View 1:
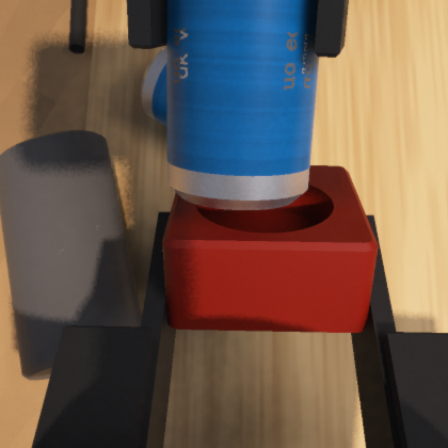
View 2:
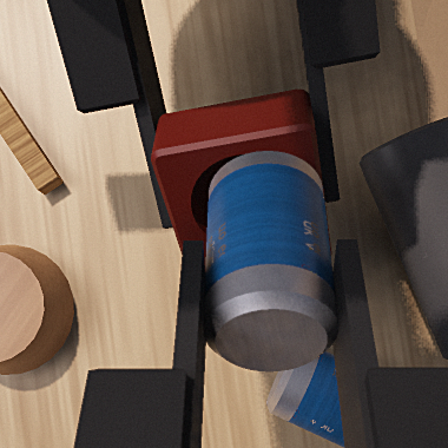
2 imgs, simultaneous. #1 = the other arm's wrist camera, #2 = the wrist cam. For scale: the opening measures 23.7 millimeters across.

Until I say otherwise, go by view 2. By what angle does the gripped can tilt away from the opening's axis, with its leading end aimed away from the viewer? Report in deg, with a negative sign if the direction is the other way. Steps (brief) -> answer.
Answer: Leading end at (265, 188)
30 mm back along its center line: (269, 309)
If it were straight, that would be at (270, 289)
The difference has a component of 22.0 px away from the viewer
At about 4.38 px/mm, that's 22.0 / 4.38 = 5.0 mm
Its rear end leans asin(5.0 / 30) = 10° that way, so its leading end points toward the viewer
=> -10
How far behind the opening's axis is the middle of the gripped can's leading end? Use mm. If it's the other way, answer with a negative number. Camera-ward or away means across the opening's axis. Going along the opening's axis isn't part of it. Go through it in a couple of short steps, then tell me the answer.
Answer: View 2: leading end at (265, 188), opening at (247, 204)
View 1: leading end at (237, 195), opening at (264, 202)
Let g be the gap along the axis, d the offset away from view 2's camera, and s the offset to the right in view 2
s ≈ 3.7 mm
In view 2 it looks -3.0 mm out along the axis: 0.57 g + 0.82 d - 0.02 s = -3.0
In view 1 it looks 1.0 mm out along the axis: 0.92 g + 0.4 d + 0.05 s = 1.0
Solving: g = 3.5 mm, d = -6.0 mm
=> -6.0
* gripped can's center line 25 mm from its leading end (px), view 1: (244, 28)
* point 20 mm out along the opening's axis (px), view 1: (268, 83)
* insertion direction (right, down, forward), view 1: [-0.01, 0.86, 0.50]
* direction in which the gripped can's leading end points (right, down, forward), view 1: [-0.04, 0.93, 0.35]
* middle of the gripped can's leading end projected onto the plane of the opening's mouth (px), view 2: (264, 179)
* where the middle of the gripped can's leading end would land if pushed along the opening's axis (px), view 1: (237, 214)
